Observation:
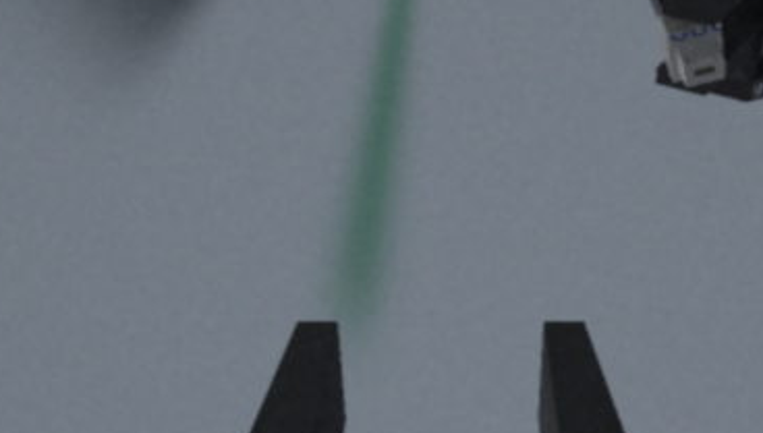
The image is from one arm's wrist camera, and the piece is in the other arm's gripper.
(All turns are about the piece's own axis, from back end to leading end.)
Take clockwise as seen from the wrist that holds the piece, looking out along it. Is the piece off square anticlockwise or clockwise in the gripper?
clockwise
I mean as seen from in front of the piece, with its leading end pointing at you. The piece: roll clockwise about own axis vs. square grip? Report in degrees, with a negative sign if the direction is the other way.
-10
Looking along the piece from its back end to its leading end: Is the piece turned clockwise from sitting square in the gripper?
yes
